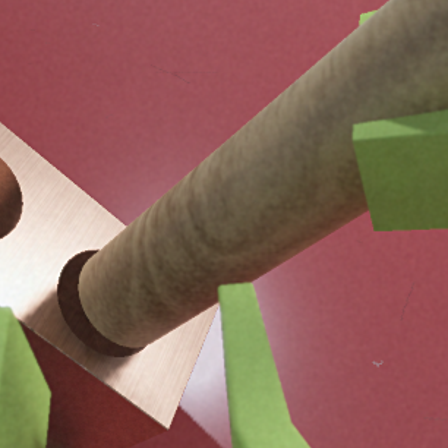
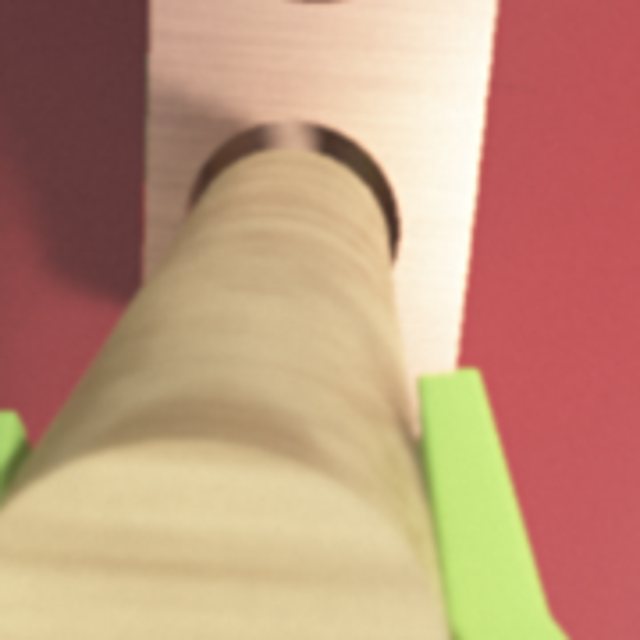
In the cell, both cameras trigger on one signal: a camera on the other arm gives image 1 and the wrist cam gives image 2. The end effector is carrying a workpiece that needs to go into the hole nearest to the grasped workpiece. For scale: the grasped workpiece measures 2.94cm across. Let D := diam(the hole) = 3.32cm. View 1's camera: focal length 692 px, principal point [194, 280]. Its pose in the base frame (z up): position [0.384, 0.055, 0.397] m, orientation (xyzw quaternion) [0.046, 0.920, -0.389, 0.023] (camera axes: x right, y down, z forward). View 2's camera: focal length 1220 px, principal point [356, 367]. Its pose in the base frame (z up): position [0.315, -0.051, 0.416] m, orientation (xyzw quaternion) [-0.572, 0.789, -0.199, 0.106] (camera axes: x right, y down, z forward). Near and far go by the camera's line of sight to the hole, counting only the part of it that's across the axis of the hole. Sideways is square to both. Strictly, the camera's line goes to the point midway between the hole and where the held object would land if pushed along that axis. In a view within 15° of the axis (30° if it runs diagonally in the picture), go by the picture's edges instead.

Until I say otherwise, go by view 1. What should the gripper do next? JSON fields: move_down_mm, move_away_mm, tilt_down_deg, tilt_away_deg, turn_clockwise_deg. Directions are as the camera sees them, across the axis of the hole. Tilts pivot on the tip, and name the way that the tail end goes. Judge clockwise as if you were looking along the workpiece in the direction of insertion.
{"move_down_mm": -1.7, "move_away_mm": -0.3, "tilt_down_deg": 0, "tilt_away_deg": 0, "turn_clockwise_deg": 0}
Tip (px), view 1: [125, 297]
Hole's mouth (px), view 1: [110, 301]
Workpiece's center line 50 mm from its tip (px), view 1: [240, 213]
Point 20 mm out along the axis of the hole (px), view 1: [148, 272]
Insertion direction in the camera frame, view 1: [-0.60, 0.40, 0.69]
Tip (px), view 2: [288, 249]
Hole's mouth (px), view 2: [292, 230]
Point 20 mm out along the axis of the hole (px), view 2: [286, 259]
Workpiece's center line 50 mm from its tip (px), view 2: [267, 346]
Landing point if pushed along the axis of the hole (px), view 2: [290, 241]
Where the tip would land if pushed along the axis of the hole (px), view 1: [114, 306]

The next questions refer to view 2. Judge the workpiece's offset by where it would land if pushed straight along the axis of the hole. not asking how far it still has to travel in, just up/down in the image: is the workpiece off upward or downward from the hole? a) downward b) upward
a

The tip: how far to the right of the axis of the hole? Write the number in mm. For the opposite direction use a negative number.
-0.4
